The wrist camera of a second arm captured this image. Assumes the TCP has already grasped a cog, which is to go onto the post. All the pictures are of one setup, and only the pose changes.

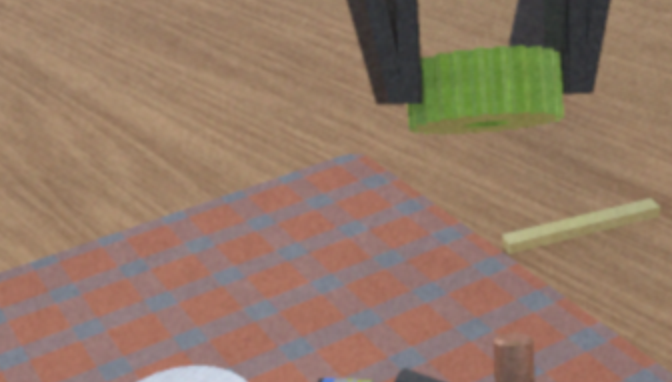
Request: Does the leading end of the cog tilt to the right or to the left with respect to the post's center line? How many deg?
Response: 2° right
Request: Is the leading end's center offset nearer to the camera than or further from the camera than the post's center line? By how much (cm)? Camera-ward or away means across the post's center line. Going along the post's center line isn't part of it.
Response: 0.18 cm further

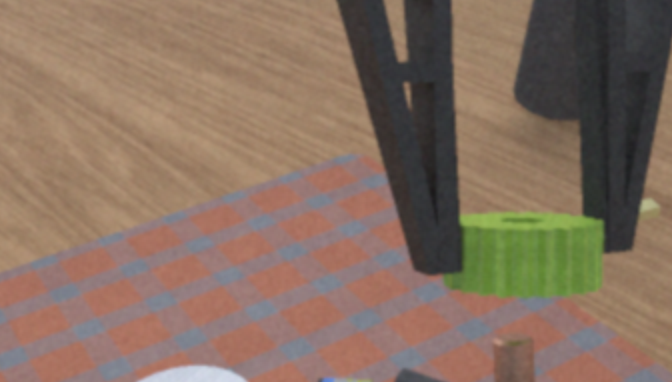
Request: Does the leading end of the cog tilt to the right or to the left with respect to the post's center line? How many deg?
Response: 3° left
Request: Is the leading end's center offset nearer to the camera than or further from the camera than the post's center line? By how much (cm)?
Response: 0.27 cm nearer

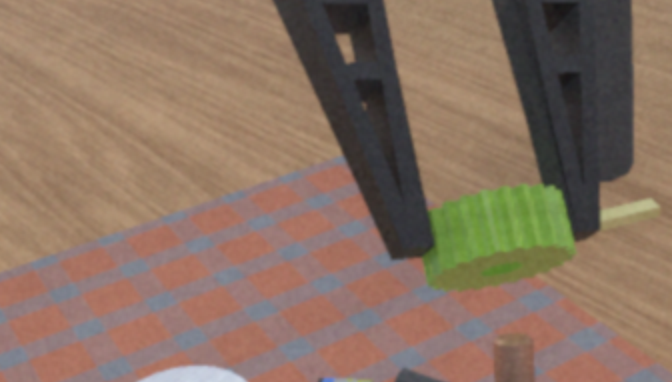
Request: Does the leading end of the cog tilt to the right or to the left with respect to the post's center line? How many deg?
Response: 11° right
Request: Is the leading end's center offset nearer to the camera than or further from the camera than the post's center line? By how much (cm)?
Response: 0.32 cm further

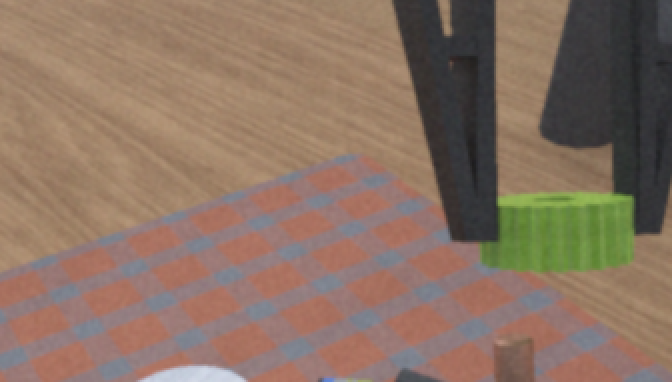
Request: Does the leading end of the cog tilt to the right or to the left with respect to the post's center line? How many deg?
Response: 0°
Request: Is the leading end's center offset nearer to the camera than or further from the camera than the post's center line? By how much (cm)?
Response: 0.46 cm further

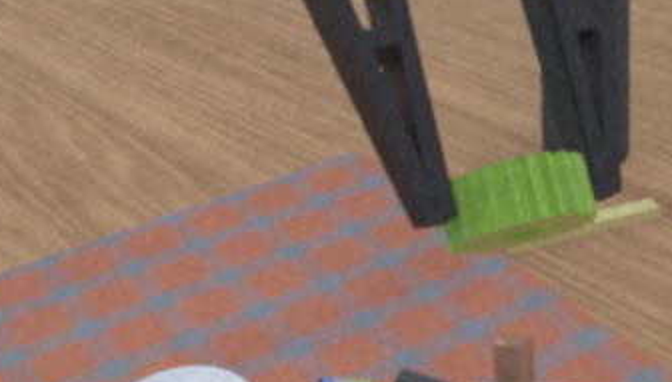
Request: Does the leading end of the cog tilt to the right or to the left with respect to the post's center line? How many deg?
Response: 12° right
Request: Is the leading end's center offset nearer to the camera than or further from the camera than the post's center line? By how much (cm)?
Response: 0.37 cm further

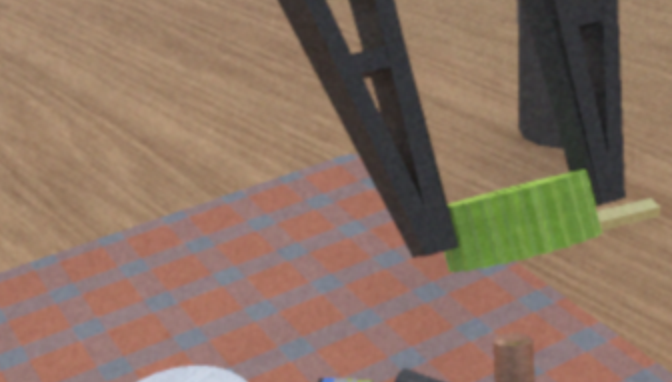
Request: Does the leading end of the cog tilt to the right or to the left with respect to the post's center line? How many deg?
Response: 12° right
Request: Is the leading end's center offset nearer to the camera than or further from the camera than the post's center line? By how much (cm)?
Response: 0.19 cm nearer

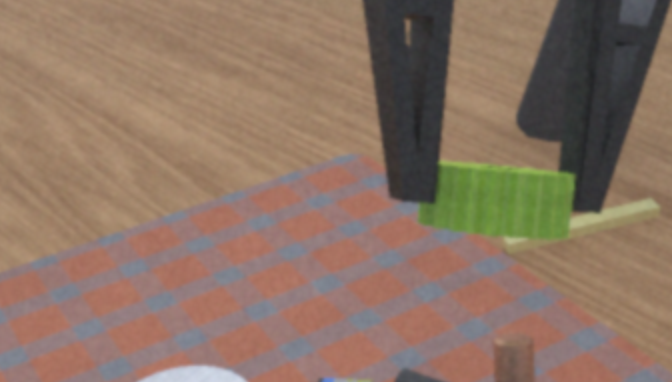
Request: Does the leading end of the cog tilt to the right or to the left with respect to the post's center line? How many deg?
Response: 8° left
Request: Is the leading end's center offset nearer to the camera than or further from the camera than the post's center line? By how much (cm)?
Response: 0.48 cm further

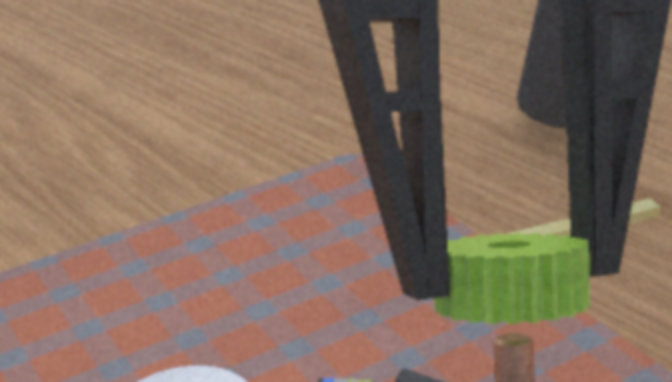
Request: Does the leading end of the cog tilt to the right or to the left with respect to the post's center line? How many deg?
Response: 0°
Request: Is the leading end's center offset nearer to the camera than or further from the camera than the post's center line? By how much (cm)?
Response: 0.00 cm
